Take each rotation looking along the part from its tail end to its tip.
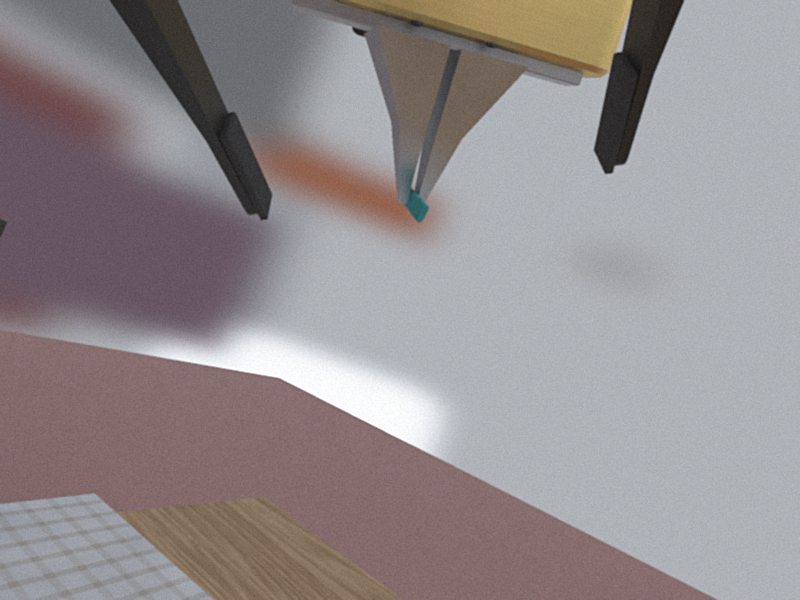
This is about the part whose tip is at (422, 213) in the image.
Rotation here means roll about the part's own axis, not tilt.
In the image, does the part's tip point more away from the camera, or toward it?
toward
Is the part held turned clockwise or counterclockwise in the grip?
counterclockwise
